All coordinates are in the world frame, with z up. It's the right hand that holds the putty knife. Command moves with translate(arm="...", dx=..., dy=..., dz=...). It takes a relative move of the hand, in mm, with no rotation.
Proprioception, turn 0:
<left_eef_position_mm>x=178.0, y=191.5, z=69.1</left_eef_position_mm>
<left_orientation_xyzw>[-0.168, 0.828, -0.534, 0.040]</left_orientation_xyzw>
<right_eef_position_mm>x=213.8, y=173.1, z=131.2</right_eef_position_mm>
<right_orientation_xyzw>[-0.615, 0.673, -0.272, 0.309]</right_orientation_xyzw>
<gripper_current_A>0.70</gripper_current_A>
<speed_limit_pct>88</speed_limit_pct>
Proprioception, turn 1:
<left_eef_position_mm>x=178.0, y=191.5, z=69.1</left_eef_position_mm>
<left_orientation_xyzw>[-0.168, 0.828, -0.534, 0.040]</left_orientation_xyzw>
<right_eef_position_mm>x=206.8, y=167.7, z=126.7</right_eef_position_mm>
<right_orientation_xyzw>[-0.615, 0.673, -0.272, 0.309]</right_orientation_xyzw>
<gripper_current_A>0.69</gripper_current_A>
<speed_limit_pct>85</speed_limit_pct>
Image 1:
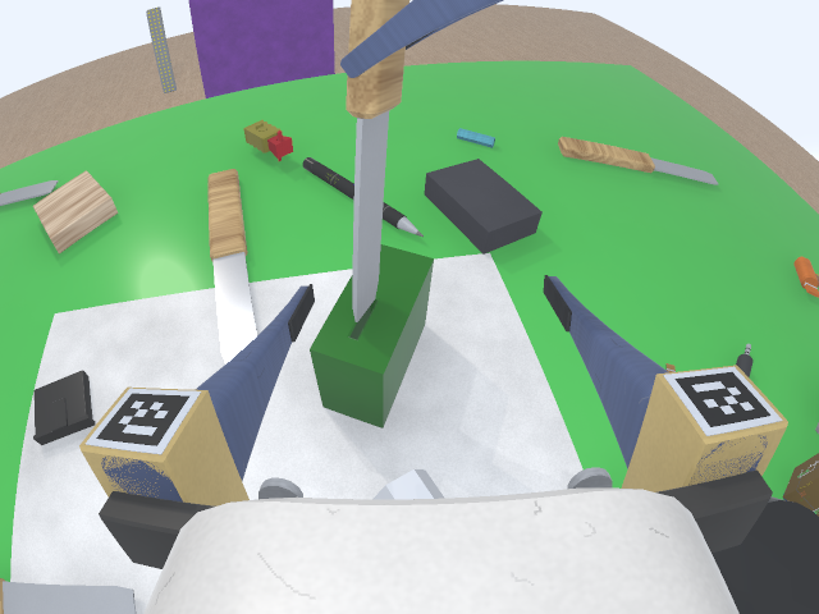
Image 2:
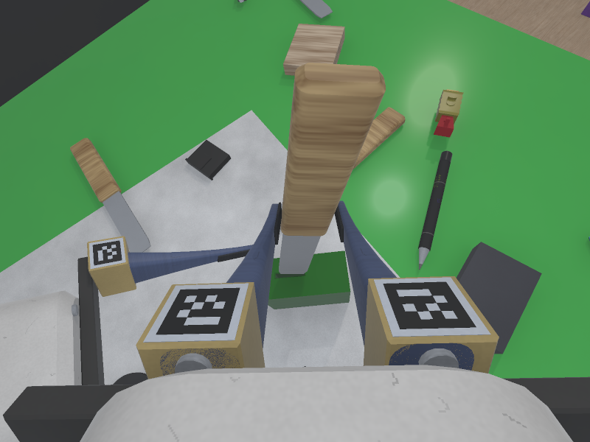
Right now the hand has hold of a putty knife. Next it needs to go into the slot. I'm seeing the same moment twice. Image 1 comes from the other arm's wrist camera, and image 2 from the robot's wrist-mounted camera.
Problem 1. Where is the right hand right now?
x=206.8, y=167.7, z=126.7
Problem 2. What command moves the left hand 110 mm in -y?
translate(arm="left", dx=0.0, dy=-110.0, dz=0.0)
